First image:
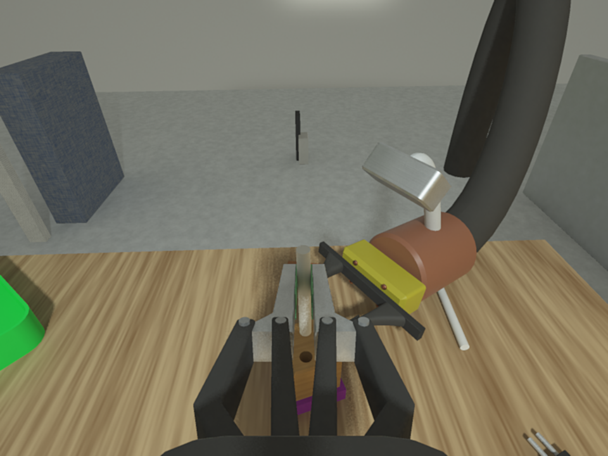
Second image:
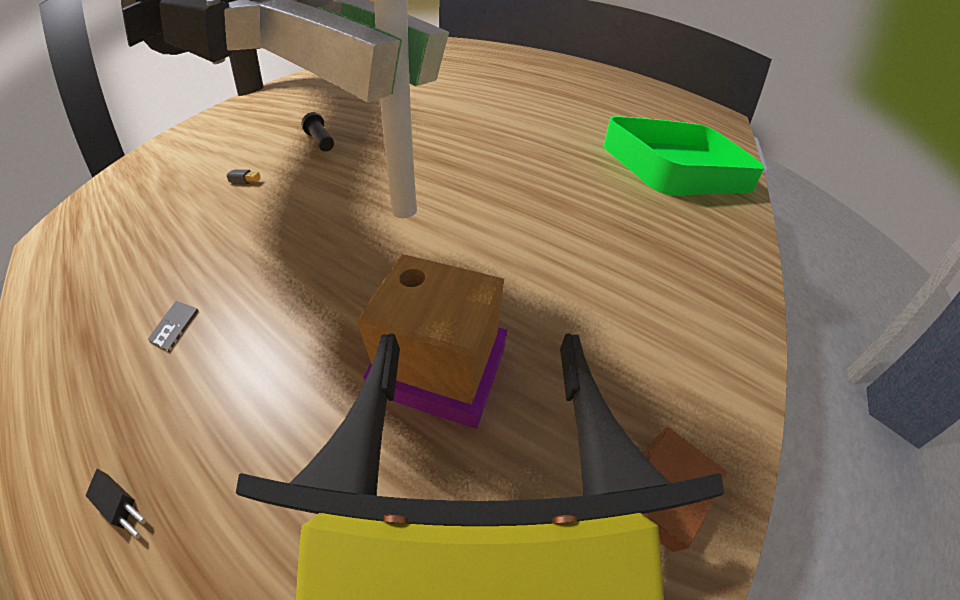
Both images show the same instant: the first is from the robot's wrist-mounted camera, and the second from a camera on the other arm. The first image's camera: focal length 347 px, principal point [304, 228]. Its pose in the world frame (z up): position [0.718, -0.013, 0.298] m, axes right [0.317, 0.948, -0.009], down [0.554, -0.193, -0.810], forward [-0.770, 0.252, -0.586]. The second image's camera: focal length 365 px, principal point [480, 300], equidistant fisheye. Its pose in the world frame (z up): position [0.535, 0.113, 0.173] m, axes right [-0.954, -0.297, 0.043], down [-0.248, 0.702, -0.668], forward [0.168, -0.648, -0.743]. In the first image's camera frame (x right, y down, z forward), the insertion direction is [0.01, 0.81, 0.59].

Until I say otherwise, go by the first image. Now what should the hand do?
It's lined up and straight, so slide it straight in.
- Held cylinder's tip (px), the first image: [305, 331]
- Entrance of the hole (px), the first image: [305, 356]
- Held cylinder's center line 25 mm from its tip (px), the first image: [304, 305]
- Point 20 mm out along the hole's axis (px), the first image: [305, 339]
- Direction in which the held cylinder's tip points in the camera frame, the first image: [0.02, 0.80, 0.59]
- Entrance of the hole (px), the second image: [412, 277]
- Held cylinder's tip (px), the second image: [404, 211]
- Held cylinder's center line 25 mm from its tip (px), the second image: [397, 135]
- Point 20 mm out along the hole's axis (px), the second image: [406, 233]
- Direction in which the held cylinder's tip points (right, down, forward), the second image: [-0.04, 0.68, 0.73]
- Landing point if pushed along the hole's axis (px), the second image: [412, 277]
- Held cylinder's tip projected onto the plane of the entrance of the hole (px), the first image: [305, 357]
